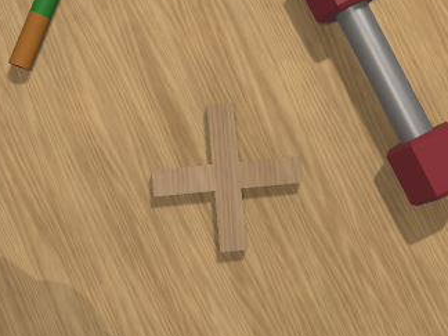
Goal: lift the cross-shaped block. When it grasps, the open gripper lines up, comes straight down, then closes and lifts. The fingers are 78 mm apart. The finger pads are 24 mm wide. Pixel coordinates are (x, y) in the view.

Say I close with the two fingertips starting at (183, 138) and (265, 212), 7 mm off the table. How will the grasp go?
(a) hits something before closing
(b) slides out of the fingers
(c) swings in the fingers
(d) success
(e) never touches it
d
